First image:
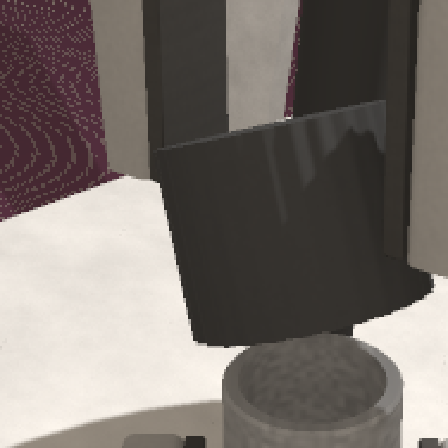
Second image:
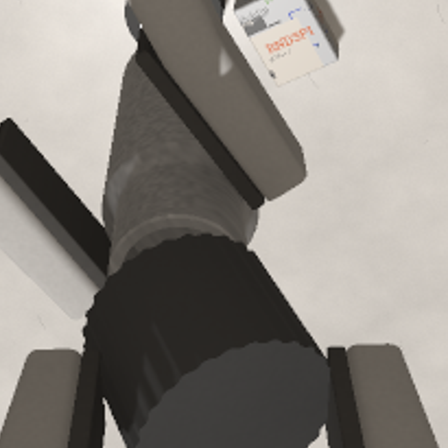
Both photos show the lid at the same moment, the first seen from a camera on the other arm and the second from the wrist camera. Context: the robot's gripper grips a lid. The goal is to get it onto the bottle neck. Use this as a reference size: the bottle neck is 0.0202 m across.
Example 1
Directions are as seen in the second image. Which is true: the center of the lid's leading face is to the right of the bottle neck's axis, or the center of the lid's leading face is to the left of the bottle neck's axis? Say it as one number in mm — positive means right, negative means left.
-0.1
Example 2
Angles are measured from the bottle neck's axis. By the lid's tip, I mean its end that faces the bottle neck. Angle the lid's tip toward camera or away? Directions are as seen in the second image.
away
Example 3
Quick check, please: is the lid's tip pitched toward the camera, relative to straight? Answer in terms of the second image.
Yes
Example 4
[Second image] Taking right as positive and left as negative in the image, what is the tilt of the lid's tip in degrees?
-22°
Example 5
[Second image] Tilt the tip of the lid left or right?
Right
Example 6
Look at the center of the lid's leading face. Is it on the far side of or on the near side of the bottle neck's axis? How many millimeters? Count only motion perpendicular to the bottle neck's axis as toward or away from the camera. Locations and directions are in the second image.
Far side, 0.1 mm
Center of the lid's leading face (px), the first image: (313, 311)
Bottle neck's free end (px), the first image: (312, 378)
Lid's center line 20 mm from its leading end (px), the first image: (274, 131)
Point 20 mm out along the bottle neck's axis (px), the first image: (313, 216)
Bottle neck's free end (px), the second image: (178, 277)
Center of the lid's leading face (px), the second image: (176, 312)
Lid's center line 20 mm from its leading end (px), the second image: (235, 420)
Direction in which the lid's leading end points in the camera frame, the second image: [-0.38, -0.49, 0.79]
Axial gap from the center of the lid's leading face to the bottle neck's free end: 8.5 mm
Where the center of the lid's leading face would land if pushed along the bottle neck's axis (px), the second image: (177, 278)
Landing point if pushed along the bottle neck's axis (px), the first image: (313, 378)
